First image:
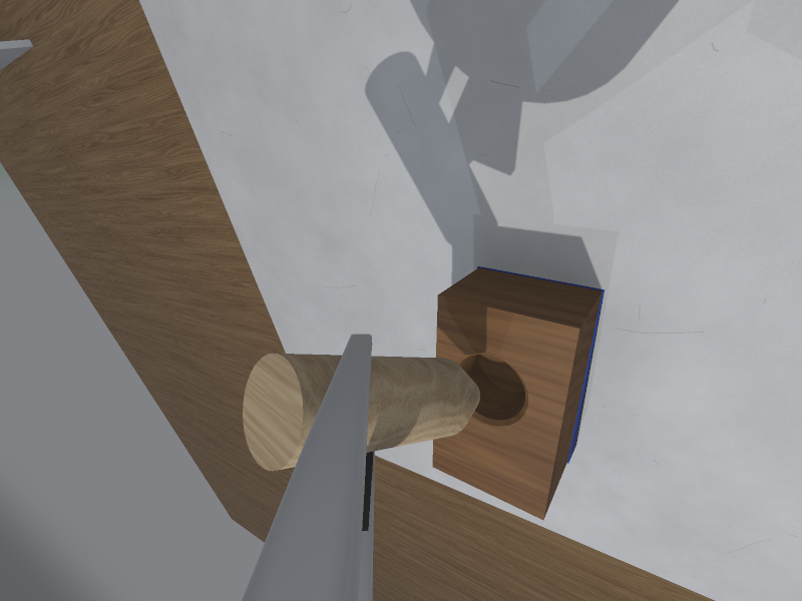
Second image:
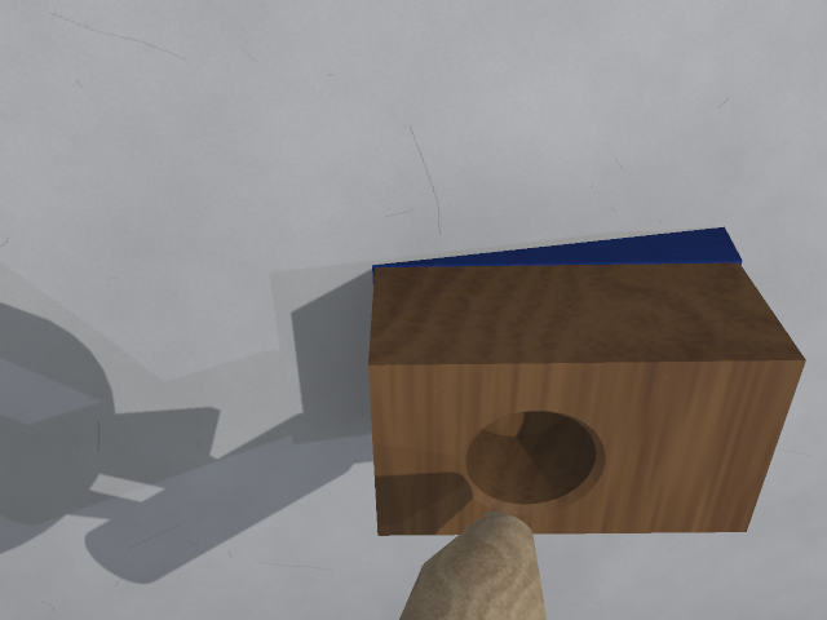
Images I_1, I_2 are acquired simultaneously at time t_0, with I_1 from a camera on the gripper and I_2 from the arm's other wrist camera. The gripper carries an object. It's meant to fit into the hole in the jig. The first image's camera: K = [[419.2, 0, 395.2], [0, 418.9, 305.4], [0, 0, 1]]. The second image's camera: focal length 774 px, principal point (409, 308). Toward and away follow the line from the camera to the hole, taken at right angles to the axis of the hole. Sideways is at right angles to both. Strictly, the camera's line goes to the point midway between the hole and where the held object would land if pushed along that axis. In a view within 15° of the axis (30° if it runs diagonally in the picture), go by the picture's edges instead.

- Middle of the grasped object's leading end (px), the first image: (467, 394)
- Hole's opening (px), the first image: (487, 389)
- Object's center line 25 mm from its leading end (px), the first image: (429, 397)
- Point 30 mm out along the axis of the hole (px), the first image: (457, 426)
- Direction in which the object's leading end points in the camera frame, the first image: [0.69, 0.11, 0.72]
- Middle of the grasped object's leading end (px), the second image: (507, 527)
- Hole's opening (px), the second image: (531, 465)
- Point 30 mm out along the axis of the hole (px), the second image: (548, 561)
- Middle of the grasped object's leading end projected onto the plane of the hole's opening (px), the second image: (500, 470)
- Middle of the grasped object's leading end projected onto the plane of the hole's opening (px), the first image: (485, 373)
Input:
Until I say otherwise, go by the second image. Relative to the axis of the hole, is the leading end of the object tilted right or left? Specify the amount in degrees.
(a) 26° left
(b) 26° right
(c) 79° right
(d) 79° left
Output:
b
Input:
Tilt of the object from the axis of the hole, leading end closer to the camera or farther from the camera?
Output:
Closer
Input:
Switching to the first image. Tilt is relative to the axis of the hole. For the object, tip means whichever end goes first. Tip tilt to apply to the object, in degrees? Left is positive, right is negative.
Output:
+22°
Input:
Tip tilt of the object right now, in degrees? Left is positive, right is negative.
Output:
-22°
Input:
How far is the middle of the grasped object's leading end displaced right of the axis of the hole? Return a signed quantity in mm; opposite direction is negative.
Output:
-5
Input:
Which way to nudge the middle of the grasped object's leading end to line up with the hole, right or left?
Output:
Right
